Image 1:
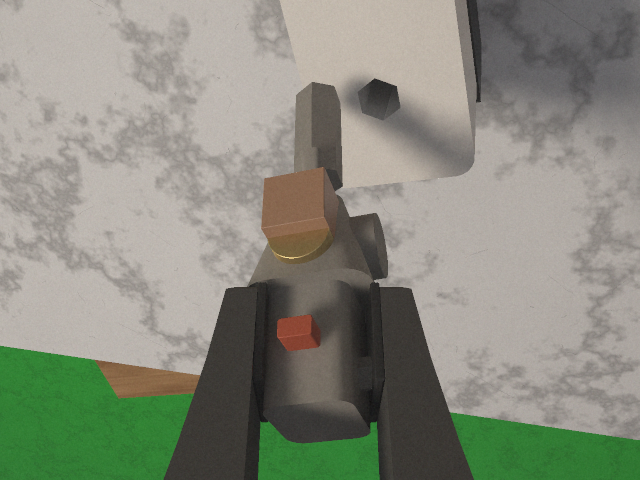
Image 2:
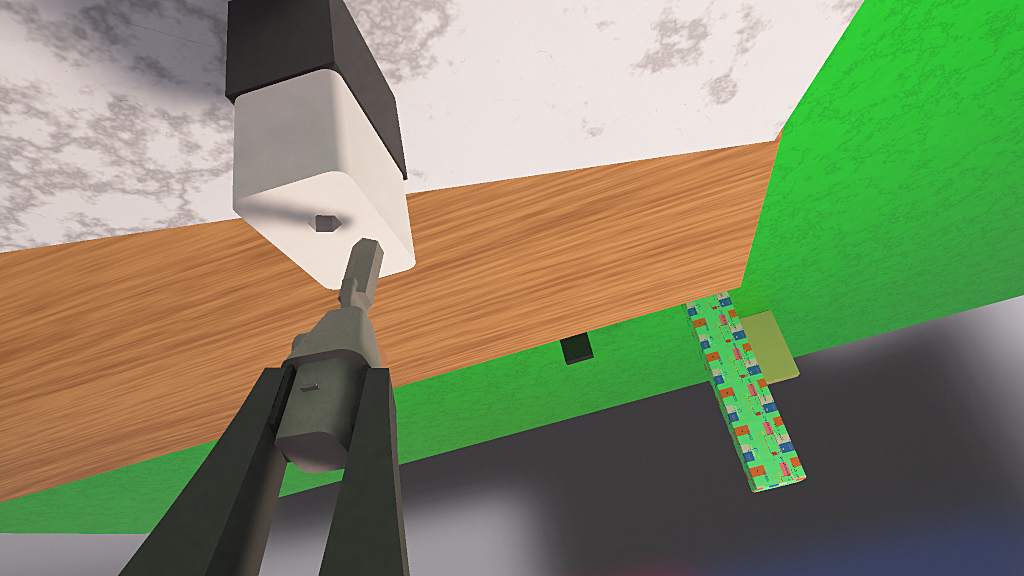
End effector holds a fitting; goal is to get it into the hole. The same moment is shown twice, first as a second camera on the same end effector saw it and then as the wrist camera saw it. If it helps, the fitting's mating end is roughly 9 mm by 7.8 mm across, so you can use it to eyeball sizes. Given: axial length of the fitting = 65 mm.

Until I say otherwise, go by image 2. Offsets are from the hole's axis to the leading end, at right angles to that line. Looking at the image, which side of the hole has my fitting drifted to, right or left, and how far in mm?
Right, 11.4 mm

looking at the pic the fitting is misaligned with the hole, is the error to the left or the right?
to the right

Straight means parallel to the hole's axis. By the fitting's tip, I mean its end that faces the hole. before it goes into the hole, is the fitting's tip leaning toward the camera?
no

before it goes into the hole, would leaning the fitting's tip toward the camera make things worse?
no

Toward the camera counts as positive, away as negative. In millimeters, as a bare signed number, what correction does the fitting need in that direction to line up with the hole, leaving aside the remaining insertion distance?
1.4

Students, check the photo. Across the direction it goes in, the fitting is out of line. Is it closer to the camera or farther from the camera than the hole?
Farther

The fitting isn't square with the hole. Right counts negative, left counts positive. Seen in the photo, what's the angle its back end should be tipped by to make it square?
-14°
